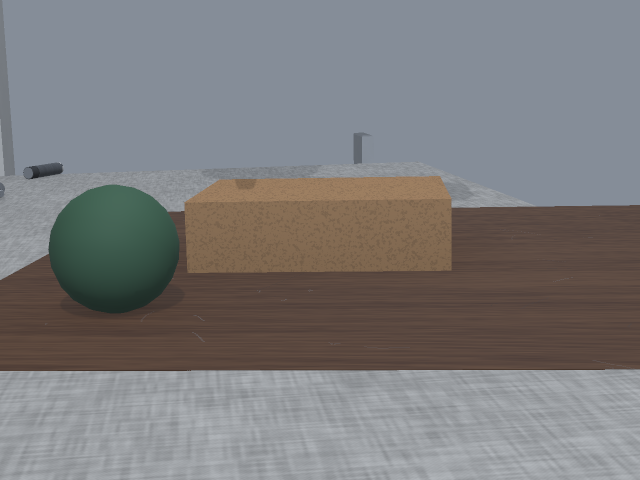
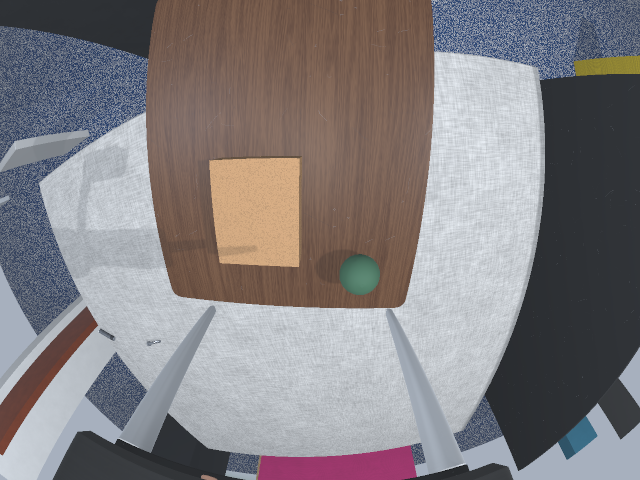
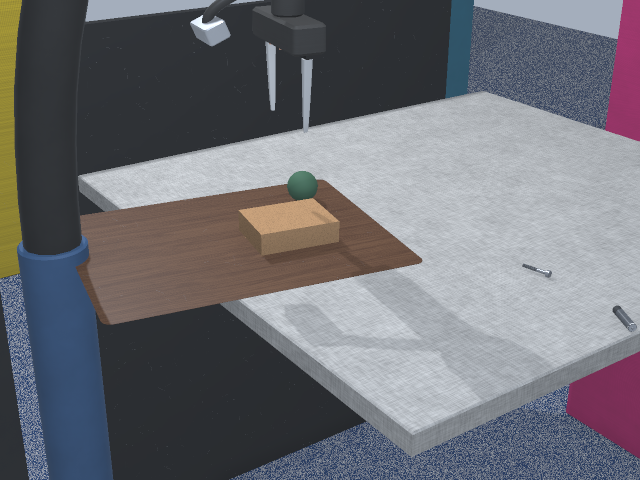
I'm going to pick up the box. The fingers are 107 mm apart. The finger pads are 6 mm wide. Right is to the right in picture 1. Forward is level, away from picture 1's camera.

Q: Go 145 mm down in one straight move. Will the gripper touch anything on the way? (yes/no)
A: yes
